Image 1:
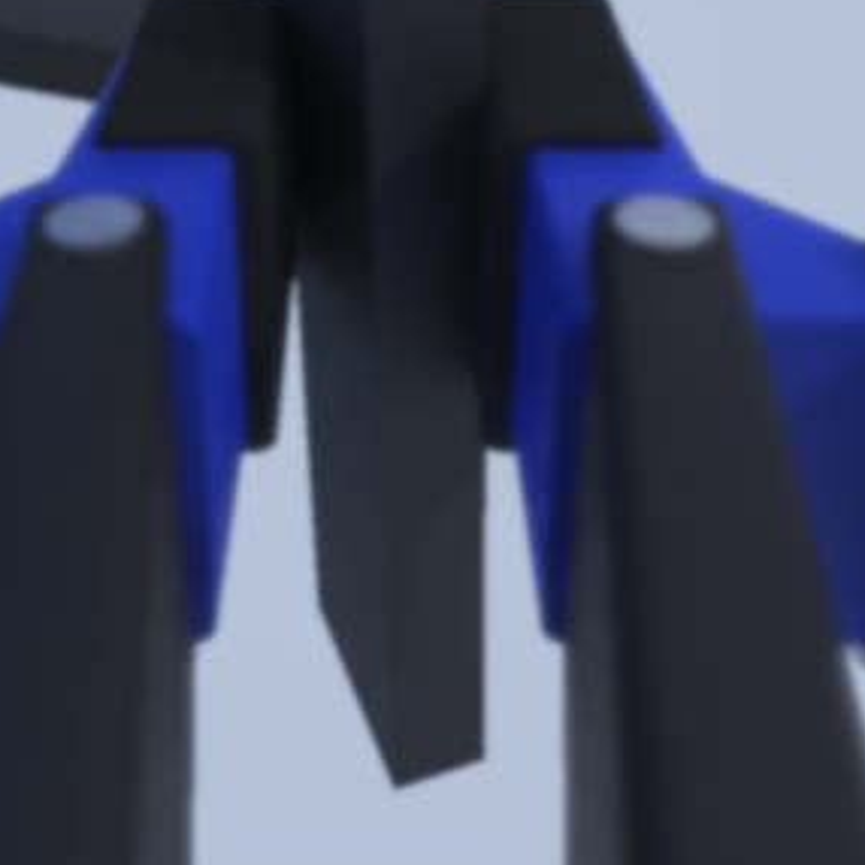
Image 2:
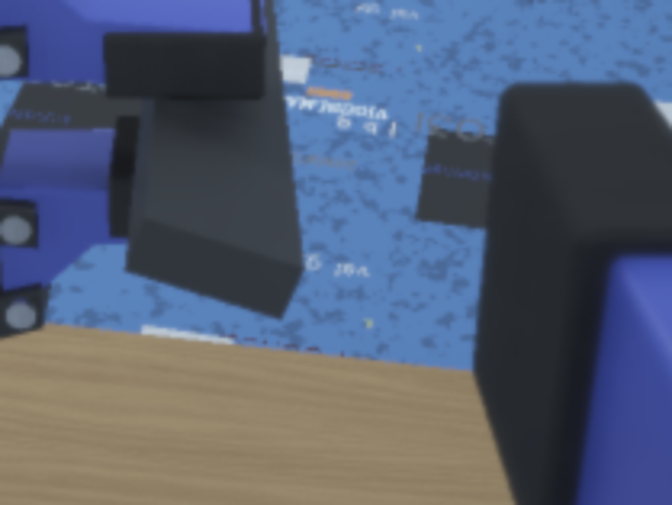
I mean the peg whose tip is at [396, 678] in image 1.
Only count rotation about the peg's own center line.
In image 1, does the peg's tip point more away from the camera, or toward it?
away

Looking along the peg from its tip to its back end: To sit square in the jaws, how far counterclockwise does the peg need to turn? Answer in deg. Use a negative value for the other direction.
19

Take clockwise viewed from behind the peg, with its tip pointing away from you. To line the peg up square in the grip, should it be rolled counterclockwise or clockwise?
clockwise

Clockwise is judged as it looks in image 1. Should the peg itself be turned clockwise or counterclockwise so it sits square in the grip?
clockwise
